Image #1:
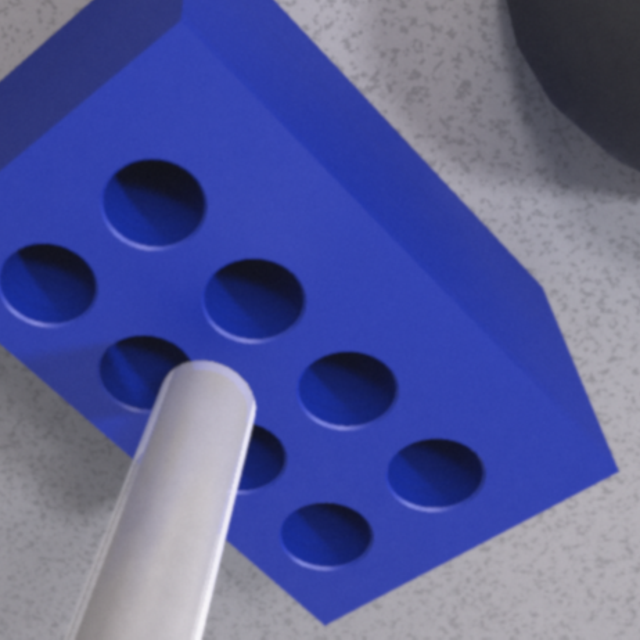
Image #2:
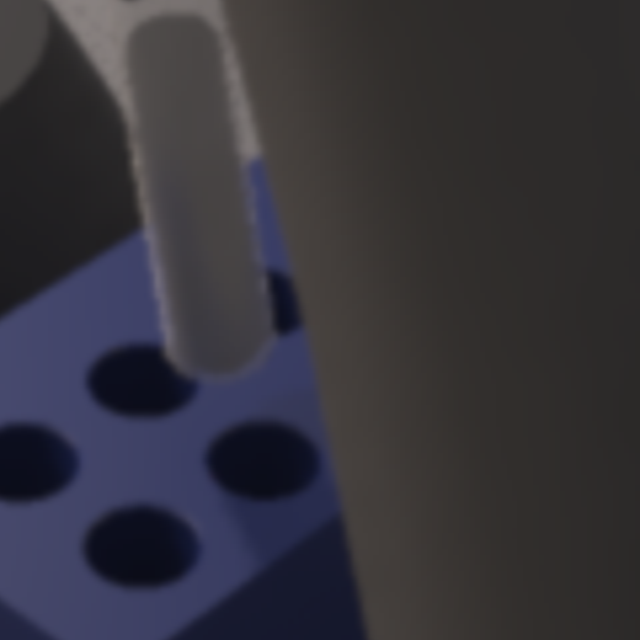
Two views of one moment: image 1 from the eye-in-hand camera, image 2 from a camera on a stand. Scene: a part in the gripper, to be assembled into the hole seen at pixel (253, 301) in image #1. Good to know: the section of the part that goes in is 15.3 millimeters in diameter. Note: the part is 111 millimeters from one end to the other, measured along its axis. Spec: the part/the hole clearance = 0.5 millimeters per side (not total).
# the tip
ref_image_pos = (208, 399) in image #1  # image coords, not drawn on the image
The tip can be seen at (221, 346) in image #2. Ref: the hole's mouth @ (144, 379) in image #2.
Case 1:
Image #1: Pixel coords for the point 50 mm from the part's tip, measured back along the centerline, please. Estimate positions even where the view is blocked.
(135, 631)
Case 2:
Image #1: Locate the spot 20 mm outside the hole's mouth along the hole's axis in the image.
(255, 382)
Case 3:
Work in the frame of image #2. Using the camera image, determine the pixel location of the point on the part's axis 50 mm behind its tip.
(182, 106)
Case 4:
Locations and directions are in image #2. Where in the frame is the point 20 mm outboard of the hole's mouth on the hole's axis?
(143, 272)
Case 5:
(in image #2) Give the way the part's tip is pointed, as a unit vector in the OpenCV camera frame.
[0.08, 0.76, 0.65]
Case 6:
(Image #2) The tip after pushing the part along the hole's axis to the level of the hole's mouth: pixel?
(220, 409)
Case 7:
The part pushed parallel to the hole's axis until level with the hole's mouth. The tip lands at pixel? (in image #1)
(209, 352)
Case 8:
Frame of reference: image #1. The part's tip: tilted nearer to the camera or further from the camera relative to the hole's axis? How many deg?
further, 7°
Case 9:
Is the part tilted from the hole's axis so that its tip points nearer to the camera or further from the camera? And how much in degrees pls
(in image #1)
further, 7°
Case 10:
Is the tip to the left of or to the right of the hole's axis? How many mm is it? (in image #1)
left, 7 mm
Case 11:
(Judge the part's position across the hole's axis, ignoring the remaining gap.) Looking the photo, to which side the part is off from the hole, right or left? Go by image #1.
Left
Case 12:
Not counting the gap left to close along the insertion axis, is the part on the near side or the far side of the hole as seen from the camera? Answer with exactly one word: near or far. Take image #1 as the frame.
far
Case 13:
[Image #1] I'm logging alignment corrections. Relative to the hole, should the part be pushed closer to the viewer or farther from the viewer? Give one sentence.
It should be pushed closer to the viewer.
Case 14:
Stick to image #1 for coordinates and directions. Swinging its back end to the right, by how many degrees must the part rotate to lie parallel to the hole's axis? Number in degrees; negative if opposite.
9
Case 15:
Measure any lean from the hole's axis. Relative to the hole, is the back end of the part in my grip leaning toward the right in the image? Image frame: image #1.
No
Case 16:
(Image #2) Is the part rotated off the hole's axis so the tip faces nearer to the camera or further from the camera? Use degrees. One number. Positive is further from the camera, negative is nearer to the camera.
9
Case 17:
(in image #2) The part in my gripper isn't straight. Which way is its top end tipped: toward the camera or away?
Toward the camera.
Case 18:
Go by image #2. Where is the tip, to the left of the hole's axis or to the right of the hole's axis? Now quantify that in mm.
right, 11 mm
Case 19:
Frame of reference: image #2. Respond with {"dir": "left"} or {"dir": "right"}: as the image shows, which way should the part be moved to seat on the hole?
{"dir": "left"}
